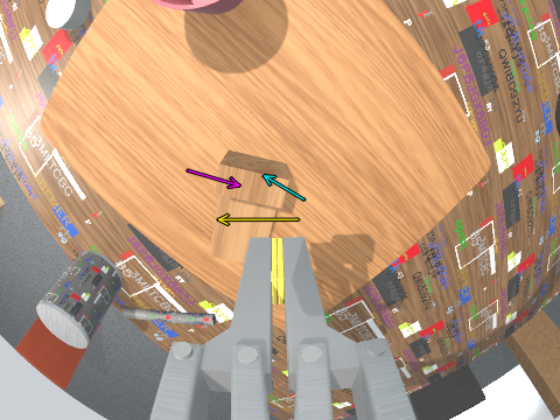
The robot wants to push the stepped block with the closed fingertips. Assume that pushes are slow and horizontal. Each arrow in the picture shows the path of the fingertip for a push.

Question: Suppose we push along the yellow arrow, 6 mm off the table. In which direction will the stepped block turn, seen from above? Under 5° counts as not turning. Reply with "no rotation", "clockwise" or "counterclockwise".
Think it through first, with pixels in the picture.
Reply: The push goes from (298, 219) to (218, 219).
In the picture, it goes mostly left.
The center of mass is at (247, 200).
The push's line passes below the center of mass.
Pushing left, below the center of mass, turns it clockwise.
Answer: clockwise
